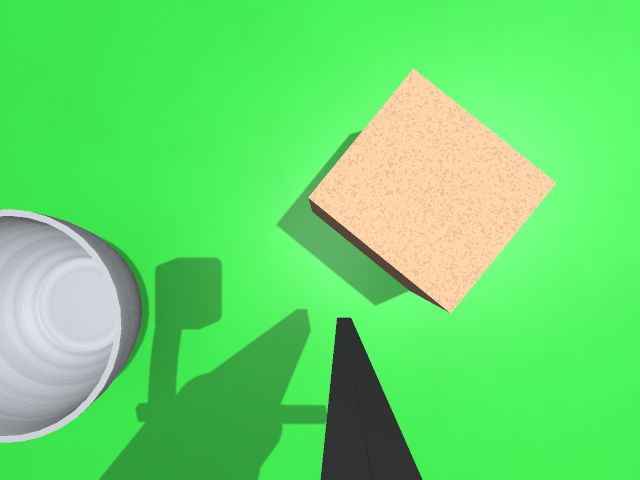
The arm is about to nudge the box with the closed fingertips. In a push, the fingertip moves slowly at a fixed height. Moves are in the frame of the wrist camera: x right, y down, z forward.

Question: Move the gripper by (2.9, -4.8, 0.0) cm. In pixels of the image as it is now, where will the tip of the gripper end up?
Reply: (408, 221)

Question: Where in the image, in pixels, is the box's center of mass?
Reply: (411, 200)

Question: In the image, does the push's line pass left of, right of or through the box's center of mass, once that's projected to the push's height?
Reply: Through it

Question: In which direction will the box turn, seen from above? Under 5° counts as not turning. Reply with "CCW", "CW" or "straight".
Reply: straight
